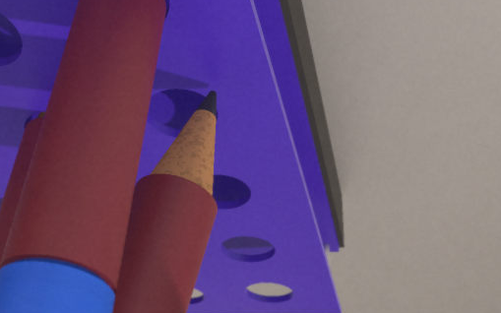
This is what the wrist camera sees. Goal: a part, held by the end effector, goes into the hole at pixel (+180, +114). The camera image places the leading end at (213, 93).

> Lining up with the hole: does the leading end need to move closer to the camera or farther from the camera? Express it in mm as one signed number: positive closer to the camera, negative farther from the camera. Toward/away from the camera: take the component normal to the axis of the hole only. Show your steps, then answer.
Leading end at (213, 93), hole at (180, 114)
Gap along the axis ≈ 2.0 mm
Pushed straight in, it lands at (213, 86)
Its miss has a component of 31.4 px closer to the camera
Scale that way ≈ 3.03 px/mm
Offset = 31.4 / 3.03 = 10.4 mm
So: -10.4

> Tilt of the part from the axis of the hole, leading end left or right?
right
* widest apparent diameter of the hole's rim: 74 px
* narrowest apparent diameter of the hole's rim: 49 px
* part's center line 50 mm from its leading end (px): (139, 301)
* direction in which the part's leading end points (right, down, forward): [0.32, -0.81, 0.49]
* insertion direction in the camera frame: [0.15, -0.84, 0.52]
